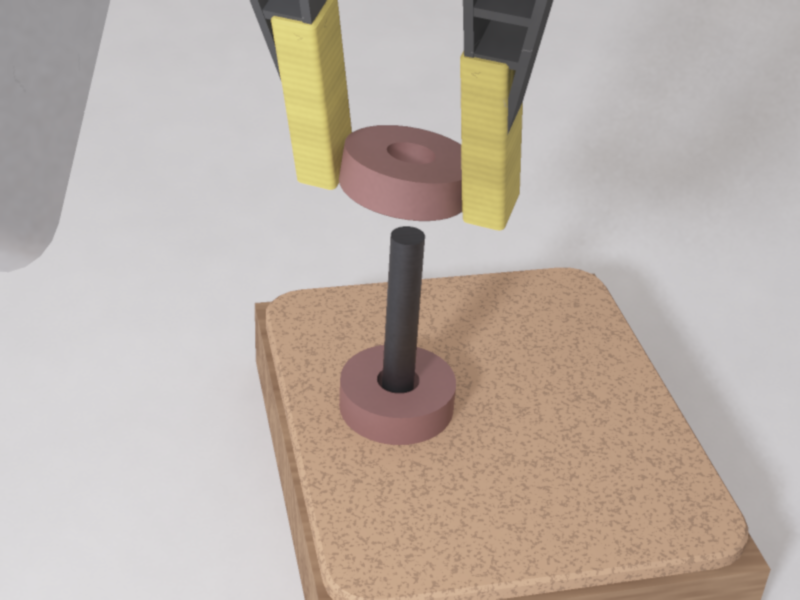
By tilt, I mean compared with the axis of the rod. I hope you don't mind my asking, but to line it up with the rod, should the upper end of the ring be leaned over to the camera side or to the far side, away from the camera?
Camera side
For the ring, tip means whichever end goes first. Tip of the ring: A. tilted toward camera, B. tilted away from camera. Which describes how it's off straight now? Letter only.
A
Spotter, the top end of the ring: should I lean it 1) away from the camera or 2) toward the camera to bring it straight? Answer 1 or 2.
2
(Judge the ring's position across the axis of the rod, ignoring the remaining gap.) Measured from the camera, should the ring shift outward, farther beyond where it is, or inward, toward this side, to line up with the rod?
Outward
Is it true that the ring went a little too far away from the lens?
No
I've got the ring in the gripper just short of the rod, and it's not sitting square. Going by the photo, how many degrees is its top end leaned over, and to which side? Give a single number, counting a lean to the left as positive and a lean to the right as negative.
-6°
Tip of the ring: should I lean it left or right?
Right.
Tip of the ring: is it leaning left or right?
Left.
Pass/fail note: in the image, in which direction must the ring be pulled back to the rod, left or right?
Right
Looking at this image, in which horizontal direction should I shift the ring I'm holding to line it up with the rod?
To the right.
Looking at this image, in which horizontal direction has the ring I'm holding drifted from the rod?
To the left.
